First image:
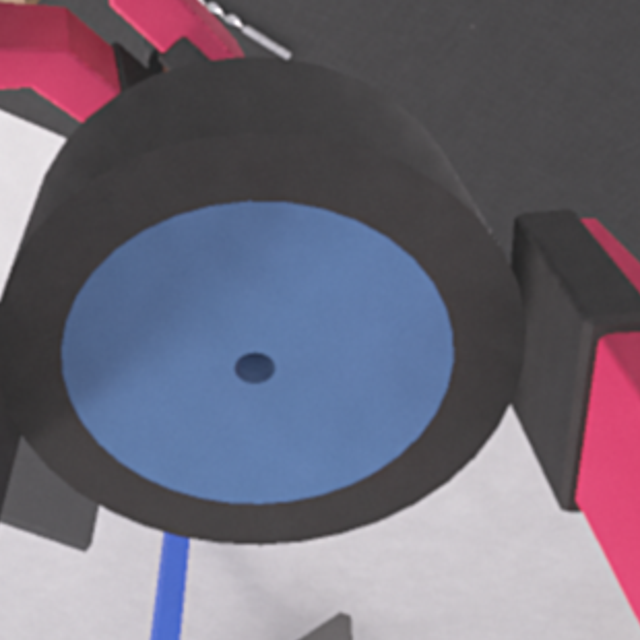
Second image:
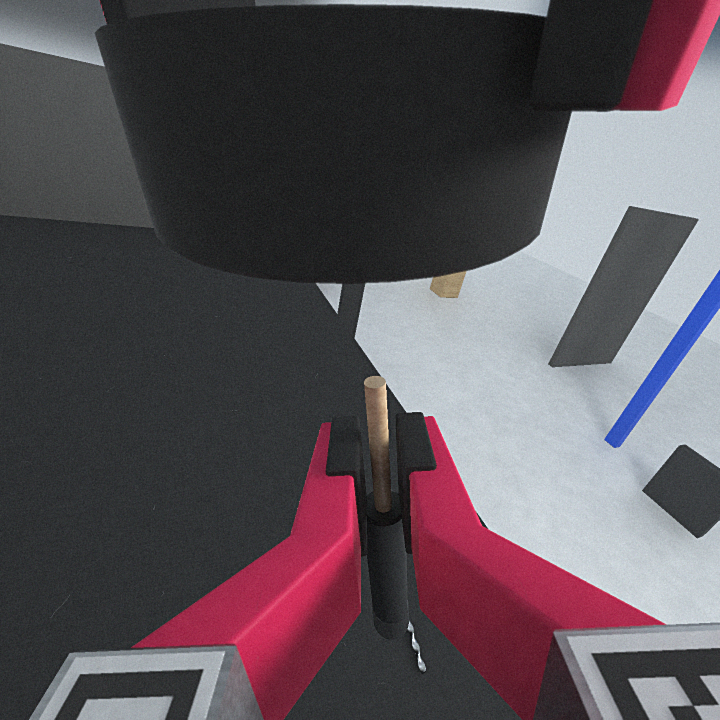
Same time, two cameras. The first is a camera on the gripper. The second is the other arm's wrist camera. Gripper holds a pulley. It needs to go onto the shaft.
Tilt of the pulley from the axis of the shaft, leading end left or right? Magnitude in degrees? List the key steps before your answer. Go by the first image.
Leading end at (244, 256)
10 mm back along its center line: (249, 310)
If it were straight, that would be at (258, 309)
The difference has a component of 8.8 px left
At about 9.35 px/mm, that's 8.8 / 9.35 = 0.9 mm
Its rear end leans asin(0.9 / 10) = 5° that way, so its leading end points right
=> 5° right
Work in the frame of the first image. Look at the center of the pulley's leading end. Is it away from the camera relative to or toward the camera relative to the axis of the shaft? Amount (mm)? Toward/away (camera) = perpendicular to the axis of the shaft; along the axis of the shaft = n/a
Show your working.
The first image: leading end at (244, 256), shaft at (187, 143)
The second image: leading end at (350, 214), shaft at (374, 381)
Let g be the gap along the axis, d the offset away from the first image's camera, and s the offset to the right in the first image
s ≈ 4.1 mm
In the first image it looks 14.4 mm out along the axis: 0.45 g + 0.89 d - 0.03 s = 14.4
In the second image it looks 24.3 mm out along the axis: 0.82 g + 0.48 d + 0.3 s = 24.3
Solving: g = 26.4 mm, d = 3.0 mm
=> 3.0 mm away
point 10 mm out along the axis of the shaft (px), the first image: (193, 176)
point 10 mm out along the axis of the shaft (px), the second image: (371, 329)
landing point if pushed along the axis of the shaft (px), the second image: (363, 367)
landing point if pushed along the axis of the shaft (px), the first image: (218, 154)
